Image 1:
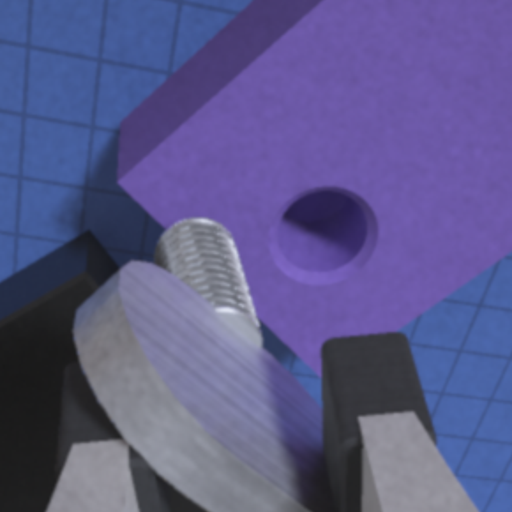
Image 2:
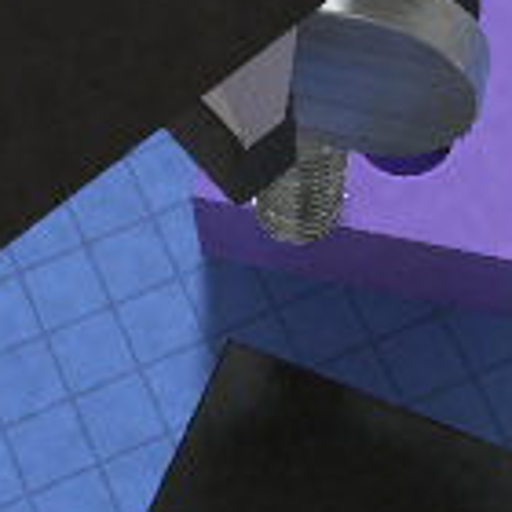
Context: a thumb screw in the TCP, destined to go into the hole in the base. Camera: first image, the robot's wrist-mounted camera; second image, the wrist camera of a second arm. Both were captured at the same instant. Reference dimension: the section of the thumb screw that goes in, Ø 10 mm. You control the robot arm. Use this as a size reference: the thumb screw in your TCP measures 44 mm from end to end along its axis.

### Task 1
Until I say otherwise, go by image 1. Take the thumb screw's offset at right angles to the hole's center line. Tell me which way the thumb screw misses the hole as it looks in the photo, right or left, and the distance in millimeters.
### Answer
Left, 15 millimeters
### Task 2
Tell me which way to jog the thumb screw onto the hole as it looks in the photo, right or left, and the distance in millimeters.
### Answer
Right, 15 millimeters
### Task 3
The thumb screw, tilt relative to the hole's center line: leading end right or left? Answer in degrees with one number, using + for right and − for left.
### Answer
-5.4
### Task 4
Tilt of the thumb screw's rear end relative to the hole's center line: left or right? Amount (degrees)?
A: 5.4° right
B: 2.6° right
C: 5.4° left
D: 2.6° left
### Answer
A
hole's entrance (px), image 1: [323, 237]
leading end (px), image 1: [195, 253]
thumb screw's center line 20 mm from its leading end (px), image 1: [218, 351]
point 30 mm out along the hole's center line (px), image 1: [359, 393]
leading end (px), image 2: [298, 205]
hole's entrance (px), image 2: [405, 127]
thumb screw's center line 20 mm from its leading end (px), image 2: [302, 111]
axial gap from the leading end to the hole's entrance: 1 mm
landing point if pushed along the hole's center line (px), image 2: [298, 210]
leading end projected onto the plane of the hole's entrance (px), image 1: [194, 248]
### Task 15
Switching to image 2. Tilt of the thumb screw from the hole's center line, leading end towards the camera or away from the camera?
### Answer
towards
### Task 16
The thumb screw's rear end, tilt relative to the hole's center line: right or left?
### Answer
right
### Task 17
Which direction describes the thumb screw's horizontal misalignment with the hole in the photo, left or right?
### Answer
Left
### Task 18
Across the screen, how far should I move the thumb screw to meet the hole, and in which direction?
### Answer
12 mm to the right
